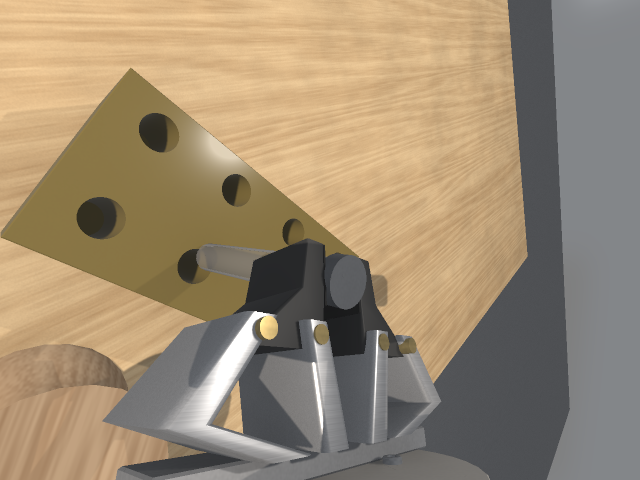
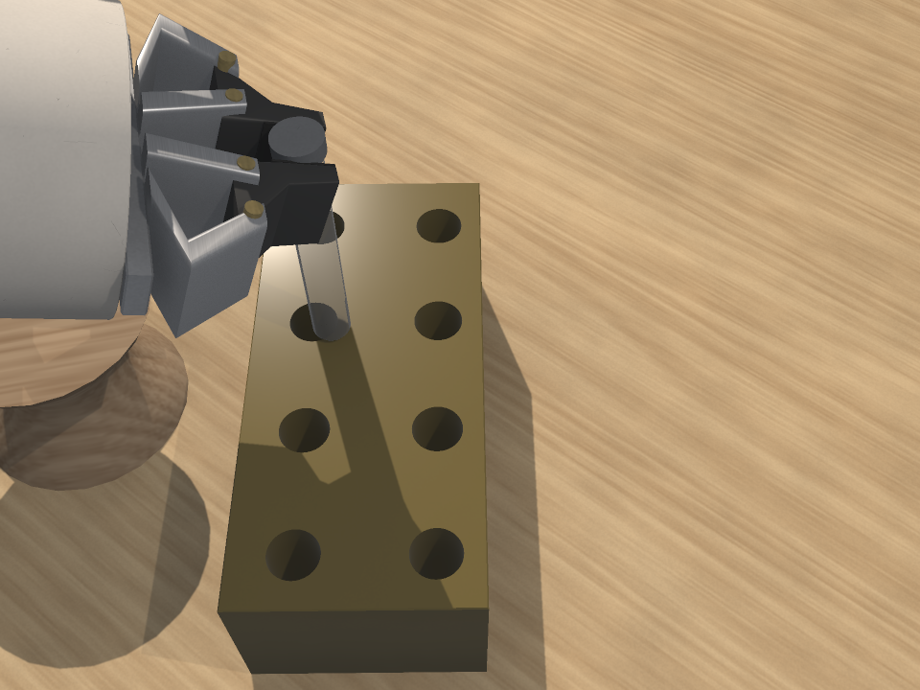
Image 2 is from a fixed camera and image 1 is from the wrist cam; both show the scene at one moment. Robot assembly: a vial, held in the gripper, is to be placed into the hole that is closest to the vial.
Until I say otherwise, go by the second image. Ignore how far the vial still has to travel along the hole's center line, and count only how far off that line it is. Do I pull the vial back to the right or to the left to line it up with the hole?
left
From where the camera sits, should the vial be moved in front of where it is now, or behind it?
behind
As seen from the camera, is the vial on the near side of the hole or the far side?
near
